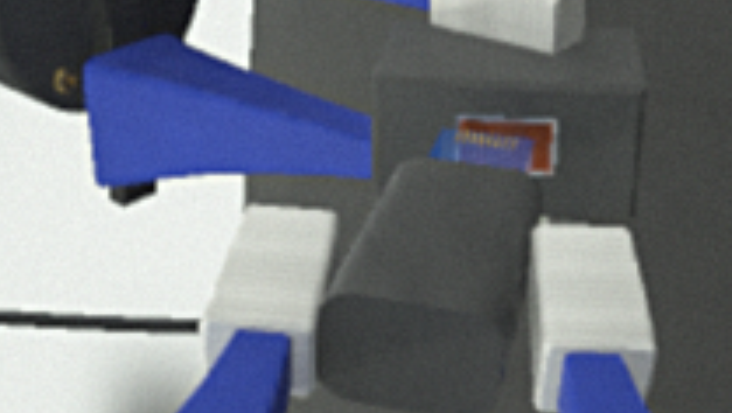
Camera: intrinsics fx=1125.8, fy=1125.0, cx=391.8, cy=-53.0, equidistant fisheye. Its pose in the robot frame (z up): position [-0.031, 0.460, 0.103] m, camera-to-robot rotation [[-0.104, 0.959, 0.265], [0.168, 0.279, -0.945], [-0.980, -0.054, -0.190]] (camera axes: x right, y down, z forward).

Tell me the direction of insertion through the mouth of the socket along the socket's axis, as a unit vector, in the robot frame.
[0.00, -0.95, -0.30]
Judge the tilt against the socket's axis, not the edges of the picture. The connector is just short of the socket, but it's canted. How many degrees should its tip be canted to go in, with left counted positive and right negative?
+6°
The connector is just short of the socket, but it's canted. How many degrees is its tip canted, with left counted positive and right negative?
-6°
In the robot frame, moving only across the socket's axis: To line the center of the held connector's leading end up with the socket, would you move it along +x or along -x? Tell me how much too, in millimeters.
+x, 1 mm
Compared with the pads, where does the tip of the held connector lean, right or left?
Right
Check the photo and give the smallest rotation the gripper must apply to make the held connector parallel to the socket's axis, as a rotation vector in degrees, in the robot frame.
[-6, 0, -1]
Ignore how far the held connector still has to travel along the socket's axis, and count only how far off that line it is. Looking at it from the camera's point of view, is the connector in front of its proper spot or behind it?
front
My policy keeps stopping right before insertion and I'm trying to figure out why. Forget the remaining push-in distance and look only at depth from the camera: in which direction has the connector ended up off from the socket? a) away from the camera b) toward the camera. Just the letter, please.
b
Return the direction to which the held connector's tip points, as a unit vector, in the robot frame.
[0.01, -0.92, -0.39]
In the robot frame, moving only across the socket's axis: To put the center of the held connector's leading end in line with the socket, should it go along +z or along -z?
-z
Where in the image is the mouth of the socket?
[505, 145]
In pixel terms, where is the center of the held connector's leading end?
[486, 157]
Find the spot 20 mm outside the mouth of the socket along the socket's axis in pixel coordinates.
[499, 217]
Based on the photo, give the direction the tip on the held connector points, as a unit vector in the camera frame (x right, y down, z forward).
[0.23, -0.22, 0.95]
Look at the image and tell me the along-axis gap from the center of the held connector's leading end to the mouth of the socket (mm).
6 mm
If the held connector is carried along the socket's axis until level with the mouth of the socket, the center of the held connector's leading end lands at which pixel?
[488, 138]
